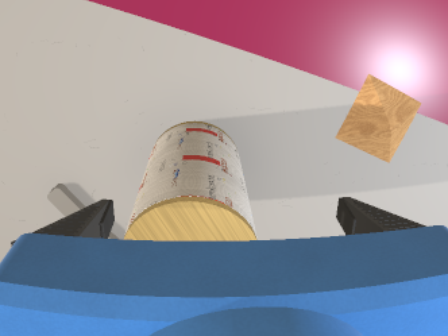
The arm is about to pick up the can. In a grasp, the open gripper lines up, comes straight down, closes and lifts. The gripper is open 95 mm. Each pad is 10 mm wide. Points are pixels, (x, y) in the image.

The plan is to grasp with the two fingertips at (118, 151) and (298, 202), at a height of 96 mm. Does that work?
No.
